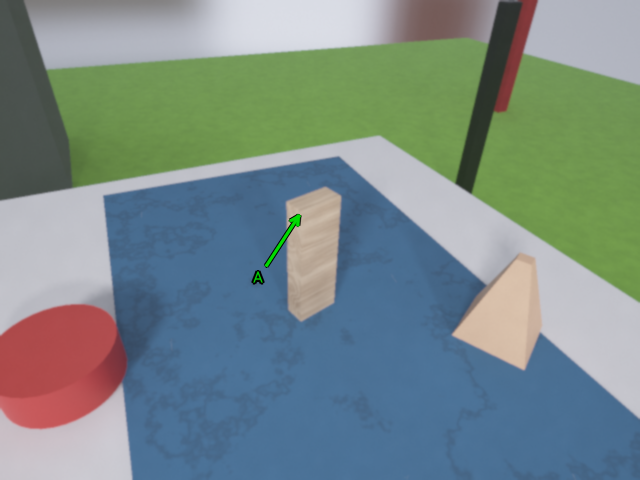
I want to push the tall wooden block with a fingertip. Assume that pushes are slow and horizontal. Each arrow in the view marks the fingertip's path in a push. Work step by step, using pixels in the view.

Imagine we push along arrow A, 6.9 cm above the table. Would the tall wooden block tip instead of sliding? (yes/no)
Center of mass: (312, 257)
Path: (266, 265) to (298, 216)
The push is 6.9 cm up, and the edge of the base is 1.4 cm past the center of mass.
Tipping takes table friction over about 0.2, and most tables have more.
Answer: yes
